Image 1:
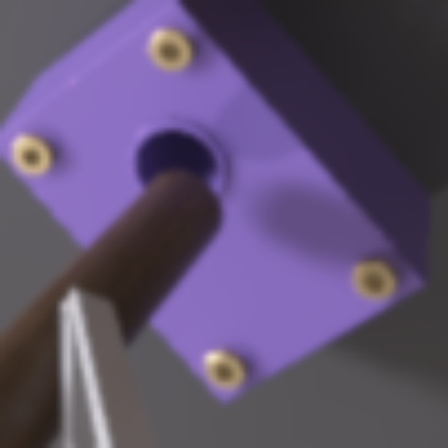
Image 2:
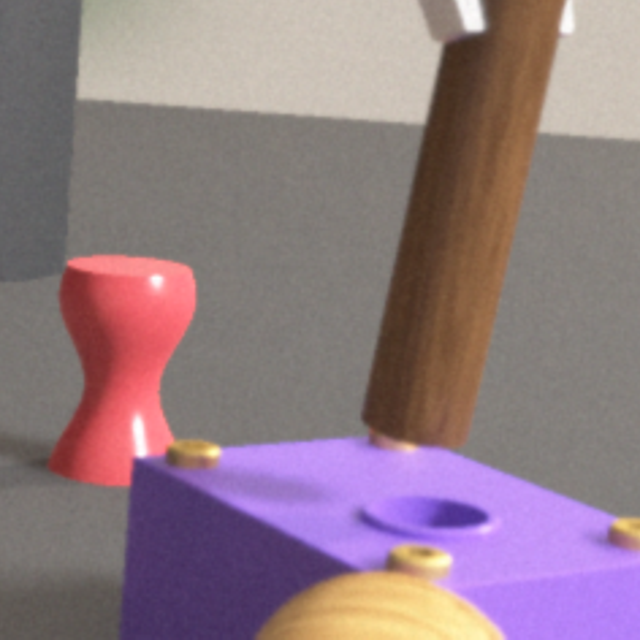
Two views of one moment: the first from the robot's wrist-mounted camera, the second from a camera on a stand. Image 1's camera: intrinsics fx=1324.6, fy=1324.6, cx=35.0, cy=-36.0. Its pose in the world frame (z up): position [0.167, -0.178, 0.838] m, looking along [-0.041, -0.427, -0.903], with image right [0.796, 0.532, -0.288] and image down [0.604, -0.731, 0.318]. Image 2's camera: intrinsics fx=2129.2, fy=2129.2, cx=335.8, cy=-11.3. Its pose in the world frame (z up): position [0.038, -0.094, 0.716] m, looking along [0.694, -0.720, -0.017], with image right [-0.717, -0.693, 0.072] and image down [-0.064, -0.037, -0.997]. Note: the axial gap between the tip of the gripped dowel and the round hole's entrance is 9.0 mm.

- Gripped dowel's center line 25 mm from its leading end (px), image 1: (121, 279)
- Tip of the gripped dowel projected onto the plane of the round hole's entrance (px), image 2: (408, 504)
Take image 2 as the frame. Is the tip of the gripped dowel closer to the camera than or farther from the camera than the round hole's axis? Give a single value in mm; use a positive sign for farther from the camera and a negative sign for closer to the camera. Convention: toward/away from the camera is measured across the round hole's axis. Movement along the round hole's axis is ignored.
2.4
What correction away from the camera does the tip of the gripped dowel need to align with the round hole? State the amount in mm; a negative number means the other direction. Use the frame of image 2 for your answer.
-2.4
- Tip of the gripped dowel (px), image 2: (413, 427)
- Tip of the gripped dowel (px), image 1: (183, 210)
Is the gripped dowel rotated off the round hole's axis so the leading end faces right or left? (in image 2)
Left
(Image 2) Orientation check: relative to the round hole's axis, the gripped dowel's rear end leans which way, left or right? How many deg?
8 degrees right
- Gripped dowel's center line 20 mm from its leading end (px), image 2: (450, 262)
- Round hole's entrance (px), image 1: (176, 168)
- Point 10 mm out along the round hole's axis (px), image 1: (164, 198)
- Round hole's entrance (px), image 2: (430, 512)
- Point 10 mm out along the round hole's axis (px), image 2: (436, 425)
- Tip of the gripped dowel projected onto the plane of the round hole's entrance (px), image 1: (194, 182)
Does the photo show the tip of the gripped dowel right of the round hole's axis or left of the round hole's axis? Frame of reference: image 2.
Left
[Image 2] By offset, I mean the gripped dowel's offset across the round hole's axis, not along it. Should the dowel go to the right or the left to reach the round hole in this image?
The right
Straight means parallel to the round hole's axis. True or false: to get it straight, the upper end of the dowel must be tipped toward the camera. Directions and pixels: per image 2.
False
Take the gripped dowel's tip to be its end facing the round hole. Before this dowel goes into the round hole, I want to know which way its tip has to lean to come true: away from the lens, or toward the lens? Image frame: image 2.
Toward the lens
